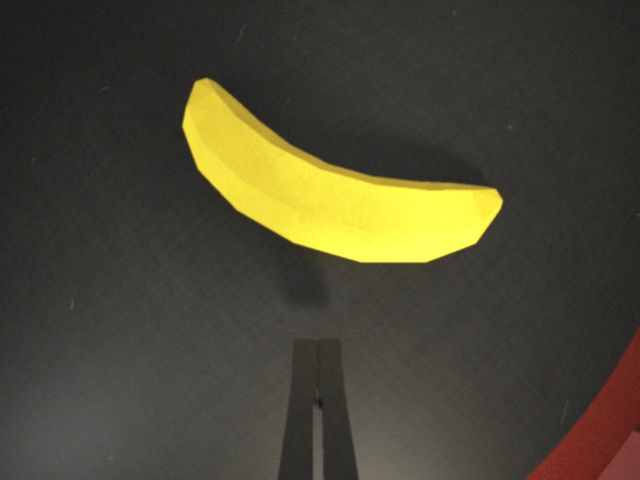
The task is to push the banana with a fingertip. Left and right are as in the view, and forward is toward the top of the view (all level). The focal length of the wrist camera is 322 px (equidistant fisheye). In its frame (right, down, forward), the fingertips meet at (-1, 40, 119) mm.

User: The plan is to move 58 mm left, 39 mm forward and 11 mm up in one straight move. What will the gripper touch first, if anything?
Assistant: Nothing

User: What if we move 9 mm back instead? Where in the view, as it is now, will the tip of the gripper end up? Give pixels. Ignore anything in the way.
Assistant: (317, 366)

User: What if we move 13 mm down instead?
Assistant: (317, 339)

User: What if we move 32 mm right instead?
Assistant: (397, 342)
